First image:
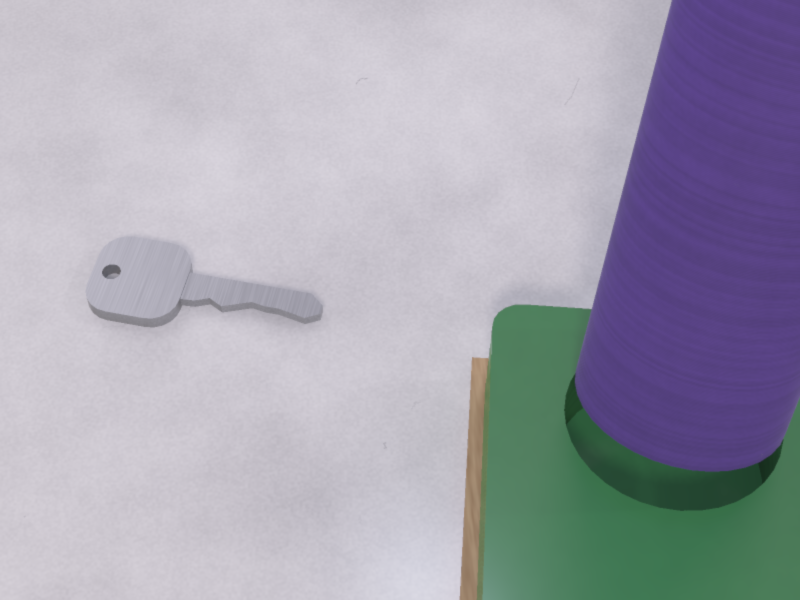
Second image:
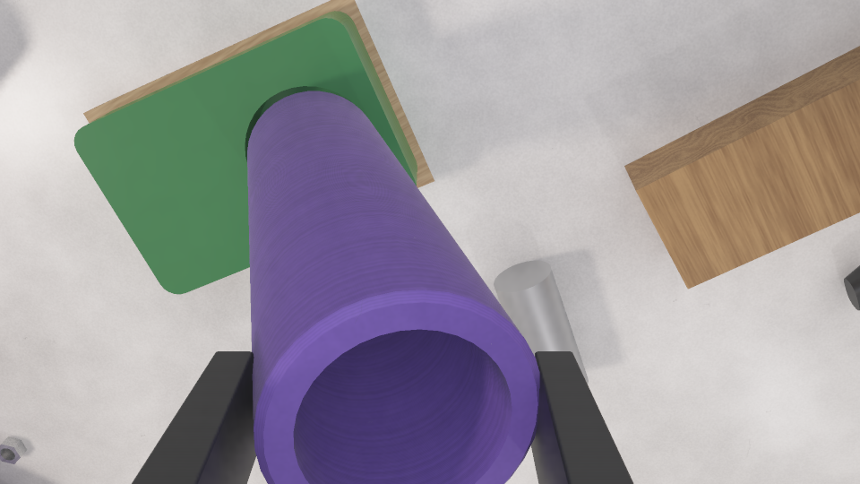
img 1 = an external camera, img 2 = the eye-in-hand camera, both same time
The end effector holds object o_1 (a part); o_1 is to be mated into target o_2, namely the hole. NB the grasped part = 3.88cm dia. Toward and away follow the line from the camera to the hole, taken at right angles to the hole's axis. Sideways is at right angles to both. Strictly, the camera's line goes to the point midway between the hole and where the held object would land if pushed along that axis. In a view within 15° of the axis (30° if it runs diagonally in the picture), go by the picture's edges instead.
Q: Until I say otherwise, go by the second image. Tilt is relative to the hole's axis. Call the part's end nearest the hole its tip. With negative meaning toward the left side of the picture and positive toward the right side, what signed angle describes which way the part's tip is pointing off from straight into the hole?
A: -11°

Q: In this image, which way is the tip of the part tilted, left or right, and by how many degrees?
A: Left, 11 degrees

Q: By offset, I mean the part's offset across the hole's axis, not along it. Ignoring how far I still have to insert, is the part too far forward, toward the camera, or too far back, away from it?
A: It's too far forward.

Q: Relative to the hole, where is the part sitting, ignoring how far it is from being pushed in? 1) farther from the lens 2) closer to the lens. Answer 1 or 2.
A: 2

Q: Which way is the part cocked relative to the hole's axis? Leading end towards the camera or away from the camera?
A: Away

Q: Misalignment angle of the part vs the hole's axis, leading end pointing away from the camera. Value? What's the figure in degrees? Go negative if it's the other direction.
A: 7
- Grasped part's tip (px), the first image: (680, 396)
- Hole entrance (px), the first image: (673, 417)
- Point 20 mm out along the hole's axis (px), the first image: (693, 349)
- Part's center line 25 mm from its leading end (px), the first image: (716, 286)
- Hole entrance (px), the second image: (311, 152)
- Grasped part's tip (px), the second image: (314, 156)
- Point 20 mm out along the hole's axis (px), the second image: (300, 172)
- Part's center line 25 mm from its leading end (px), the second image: (323, 182)
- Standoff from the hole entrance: 5 mm
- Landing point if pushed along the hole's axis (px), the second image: (317, 152)
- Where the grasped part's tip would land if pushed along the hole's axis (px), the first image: (676, 411)
